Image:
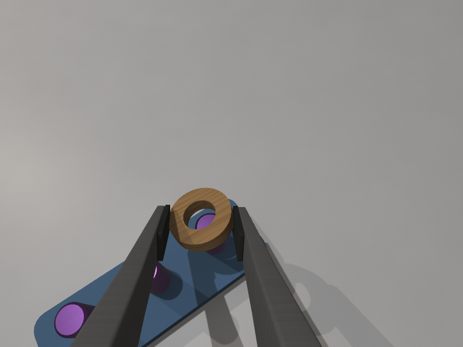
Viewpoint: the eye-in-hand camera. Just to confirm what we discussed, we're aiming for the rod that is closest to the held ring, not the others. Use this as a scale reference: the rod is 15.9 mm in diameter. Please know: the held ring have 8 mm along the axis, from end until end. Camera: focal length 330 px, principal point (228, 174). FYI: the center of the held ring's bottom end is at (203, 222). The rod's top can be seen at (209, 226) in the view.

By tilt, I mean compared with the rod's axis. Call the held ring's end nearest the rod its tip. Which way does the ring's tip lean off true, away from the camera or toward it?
Toward

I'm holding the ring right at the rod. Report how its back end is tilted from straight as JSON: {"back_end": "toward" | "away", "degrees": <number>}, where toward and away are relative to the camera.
{"back_end": "away", "degrees": 15}

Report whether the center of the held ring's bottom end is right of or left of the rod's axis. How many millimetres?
2.3 mm left

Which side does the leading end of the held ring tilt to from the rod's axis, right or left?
right

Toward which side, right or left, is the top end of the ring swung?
left
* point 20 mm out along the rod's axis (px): (205, 213)
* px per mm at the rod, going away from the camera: 1.8
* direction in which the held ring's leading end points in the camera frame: [0.22, 0.61, 0.76]
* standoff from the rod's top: 7.1 mm
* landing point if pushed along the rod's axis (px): (205, 226)
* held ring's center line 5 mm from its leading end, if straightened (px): (202, 219)
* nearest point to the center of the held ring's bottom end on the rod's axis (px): (208, 222)
